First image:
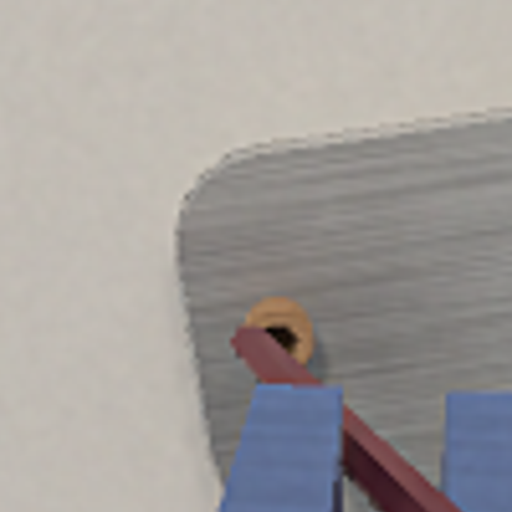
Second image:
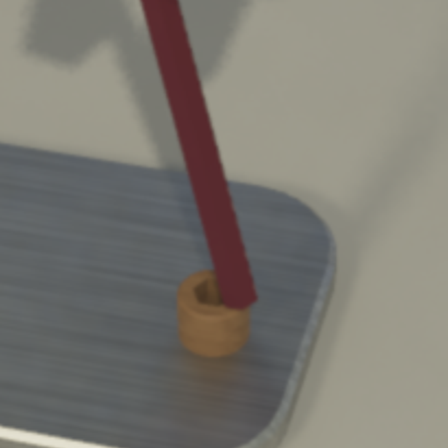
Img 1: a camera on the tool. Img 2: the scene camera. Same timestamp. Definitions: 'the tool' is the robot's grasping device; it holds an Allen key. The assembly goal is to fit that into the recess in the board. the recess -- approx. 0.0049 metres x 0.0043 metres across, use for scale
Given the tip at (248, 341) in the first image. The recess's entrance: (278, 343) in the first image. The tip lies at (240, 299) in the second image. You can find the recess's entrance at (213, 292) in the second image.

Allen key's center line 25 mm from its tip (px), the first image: (295, 389)
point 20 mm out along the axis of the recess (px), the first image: (281, 386)
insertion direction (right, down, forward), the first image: [-0.03, -0.37, 0.93]
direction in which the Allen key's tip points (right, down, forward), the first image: [-0.23, -0.34, 0.91]
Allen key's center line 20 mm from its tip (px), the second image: (205, 169)
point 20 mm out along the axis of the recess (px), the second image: (211, 166)
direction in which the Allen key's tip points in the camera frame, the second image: [0.26, 0.72, 0.64]
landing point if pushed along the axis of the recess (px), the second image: (240, 302)
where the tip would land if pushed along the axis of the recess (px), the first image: (248, 340)
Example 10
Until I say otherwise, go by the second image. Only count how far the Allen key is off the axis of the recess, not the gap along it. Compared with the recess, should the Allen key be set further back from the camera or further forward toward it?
Further back
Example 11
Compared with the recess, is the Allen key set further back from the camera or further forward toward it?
Further forward
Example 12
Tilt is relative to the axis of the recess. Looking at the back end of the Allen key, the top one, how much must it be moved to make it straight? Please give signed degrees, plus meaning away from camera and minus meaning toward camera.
-3°
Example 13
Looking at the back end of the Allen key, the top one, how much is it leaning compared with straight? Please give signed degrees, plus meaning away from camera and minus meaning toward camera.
+3°
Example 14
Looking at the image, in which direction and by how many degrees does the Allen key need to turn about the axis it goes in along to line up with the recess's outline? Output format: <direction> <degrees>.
counterclockwise 9
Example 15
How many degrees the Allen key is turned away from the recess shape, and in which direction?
9° clockwise
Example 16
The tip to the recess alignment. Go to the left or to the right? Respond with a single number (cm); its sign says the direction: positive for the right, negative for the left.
-0.3
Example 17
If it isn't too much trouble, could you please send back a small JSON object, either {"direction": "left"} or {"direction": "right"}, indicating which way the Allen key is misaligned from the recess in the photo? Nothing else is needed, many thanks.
{"direction": "right"}
